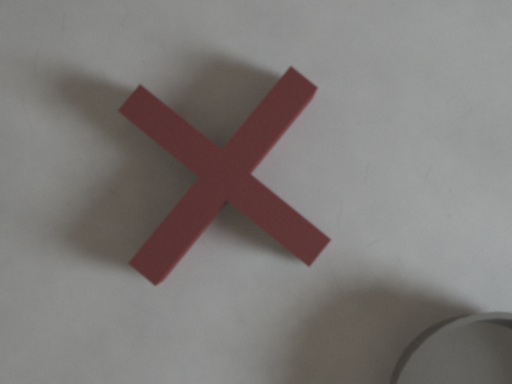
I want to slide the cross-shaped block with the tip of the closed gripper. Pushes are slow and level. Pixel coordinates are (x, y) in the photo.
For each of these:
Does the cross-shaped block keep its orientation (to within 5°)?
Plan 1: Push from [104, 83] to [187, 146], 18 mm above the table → Yes
